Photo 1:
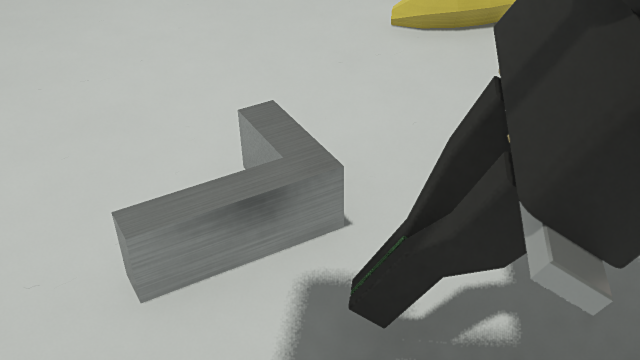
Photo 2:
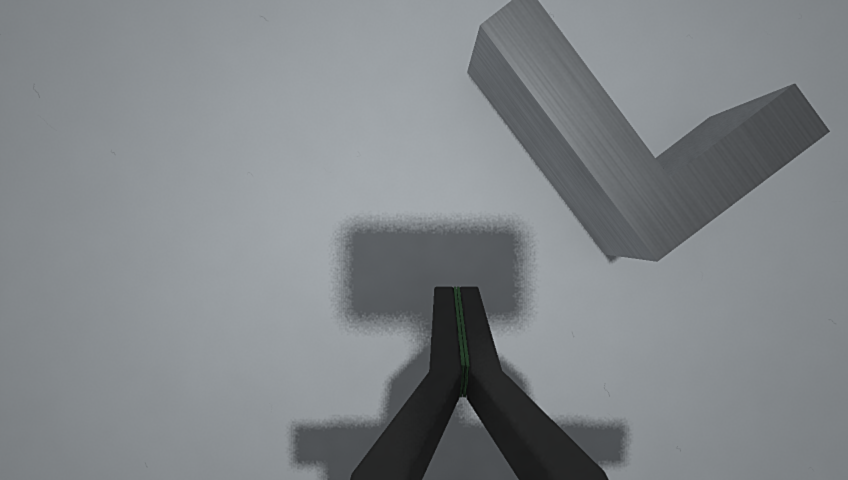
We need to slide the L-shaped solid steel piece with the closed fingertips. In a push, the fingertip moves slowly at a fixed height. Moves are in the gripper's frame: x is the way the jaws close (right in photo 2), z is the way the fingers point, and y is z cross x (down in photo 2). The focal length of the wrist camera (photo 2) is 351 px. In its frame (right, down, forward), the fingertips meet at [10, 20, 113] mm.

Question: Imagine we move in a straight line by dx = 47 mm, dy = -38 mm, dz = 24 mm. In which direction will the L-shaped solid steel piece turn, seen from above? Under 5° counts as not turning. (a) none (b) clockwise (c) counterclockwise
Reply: a
